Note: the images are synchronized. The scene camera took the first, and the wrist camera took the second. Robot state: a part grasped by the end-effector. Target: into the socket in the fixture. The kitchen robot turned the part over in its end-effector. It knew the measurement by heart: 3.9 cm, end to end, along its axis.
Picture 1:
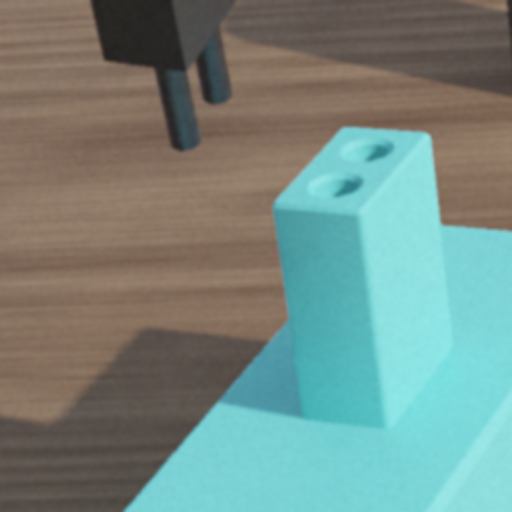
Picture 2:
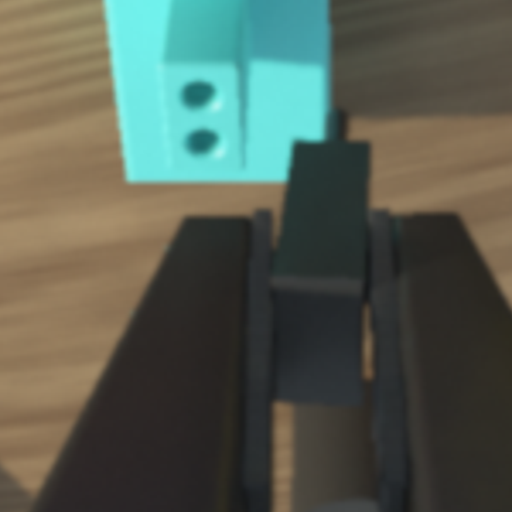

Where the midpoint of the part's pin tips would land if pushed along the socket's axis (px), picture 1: (206, 150)

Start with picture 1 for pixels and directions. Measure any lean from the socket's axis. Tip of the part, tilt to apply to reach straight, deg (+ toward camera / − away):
11°

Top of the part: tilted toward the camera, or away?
Toward
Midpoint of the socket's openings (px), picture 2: (202, 120)
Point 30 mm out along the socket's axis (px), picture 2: (187, 300)
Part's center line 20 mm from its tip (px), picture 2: (328, 239)

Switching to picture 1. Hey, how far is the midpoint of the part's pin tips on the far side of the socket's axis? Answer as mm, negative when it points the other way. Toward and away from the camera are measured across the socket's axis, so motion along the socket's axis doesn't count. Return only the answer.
8.9
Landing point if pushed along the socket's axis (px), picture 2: (336, 127)
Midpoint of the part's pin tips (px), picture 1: (201, 118)
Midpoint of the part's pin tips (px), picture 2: (337, 146)
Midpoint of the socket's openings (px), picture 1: (351, 167)

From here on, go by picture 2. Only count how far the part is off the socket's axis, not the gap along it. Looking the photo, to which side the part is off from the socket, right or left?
Right

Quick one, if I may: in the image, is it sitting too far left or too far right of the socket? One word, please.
right
